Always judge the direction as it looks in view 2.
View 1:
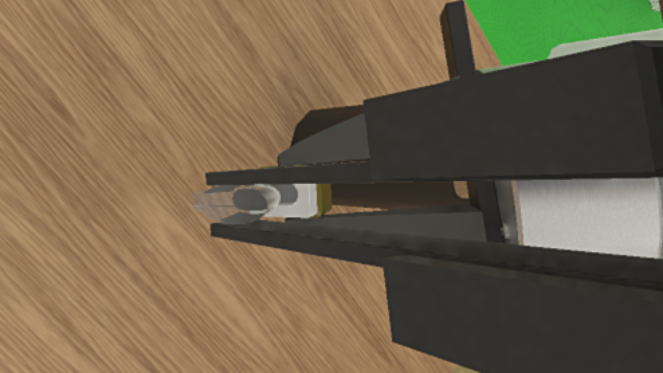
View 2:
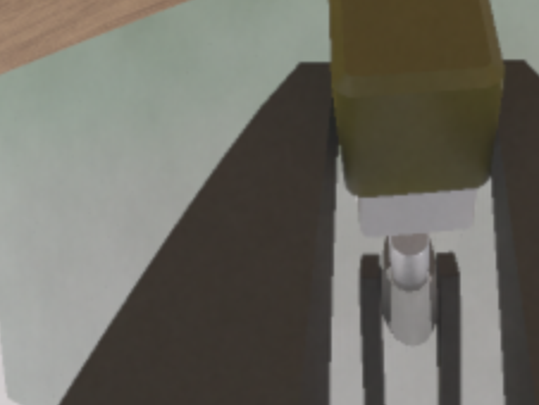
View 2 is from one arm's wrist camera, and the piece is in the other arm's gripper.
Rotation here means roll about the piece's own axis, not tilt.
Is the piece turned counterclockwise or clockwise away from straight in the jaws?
counterclockwise
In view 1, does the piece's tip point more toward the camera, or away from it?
away
